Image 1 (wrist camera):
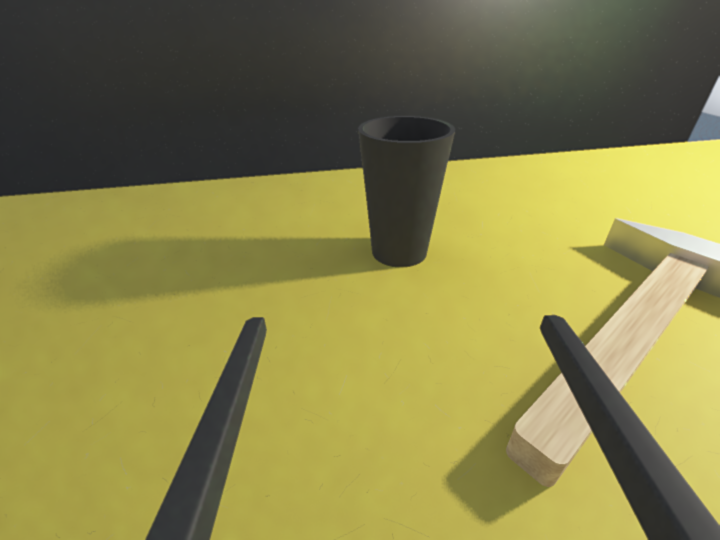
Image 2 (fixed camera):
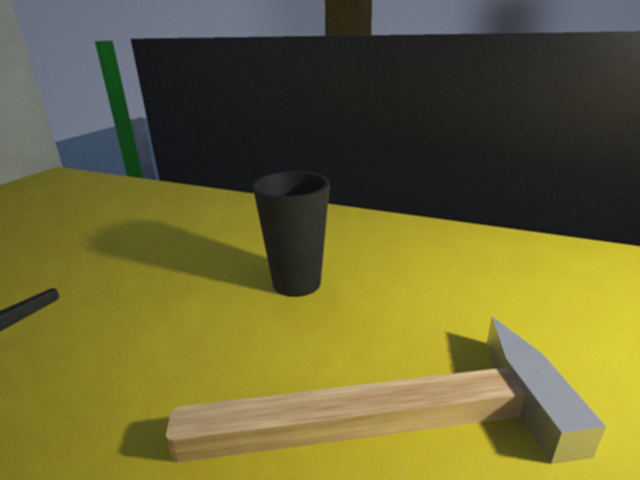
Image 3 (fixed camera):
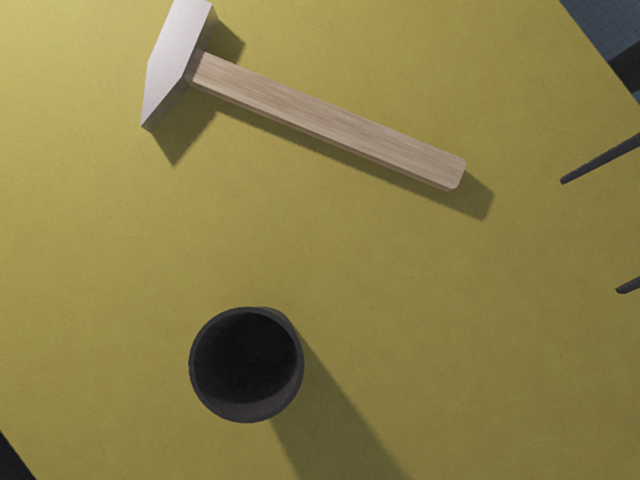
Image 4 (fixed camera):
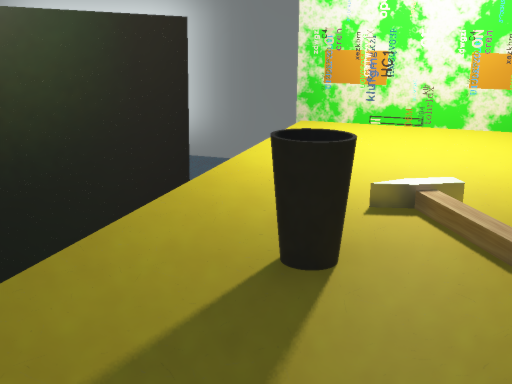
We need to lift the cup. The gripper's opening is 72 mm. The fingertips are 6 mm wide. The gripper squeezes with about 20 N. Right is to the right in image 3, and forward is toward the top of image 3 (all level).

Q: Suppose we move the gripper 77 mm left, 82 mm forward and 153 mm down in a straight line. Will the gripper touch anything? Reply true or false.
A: true
